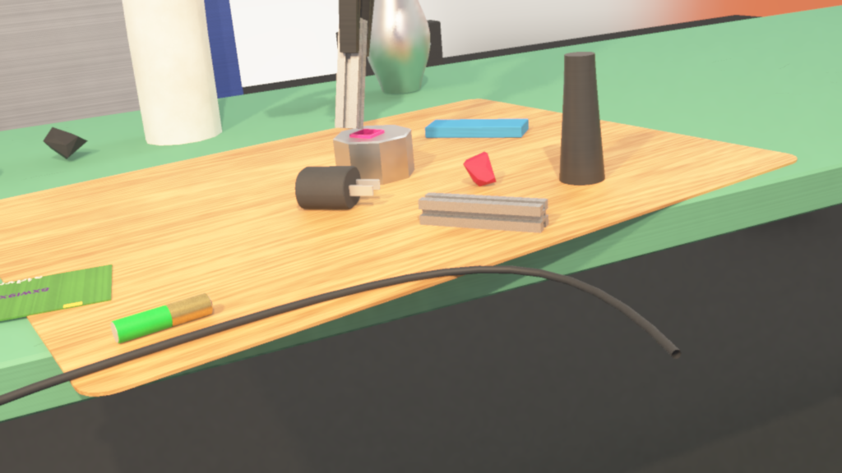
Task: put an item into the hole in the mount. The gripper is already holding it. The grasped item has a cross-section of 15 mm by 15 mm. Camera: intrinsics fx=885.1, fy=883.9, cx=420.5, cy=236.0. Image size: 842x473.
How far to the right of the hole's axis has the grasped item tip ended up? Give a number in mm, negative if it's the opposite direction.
-11.7

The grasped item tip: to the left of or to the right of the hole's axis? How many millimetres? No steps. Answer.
left, 11.7 mm

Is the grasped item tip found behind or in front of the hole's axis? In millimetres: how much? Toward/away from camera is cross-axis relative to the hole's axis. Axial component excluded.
Can't tell exactly from this view: probably between 14.0 mm in front and 0.0 mm. A closer look or another angle would help.

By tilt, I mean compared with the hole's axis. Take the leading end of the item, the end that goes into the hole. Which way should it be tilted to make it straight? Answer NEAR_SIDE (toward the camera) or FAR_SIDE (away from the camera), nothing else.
FAR_SIDE

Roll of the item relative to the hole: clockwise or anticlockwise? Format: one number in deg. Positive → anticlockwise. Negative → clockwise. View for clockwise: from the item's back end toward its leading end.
18

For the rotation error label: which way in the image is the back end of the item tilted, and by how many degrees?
Right, 8°

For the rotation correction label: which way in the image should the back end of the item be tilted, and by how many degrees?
Left, 8°

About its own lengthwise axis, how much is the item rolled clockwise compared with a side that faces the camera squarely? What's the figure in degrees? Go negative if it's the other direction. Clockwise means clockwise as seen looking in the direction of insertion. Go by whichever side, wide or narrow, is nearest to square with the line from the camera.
19
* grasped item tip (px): [349, 128]
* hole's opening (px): [366, 132]
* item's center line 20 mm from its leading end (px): [350, 98]
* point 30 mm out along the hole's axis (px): [362, 88]
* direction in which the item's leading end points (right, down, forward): [-0.05, 0.99, 0.11]
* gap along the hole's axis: 5.2 mm
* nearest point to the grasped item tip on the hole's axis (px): [366, 124]
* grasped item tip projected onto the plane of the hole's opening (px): [350, 135]
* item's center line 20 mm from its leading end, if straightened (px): [346, 99]
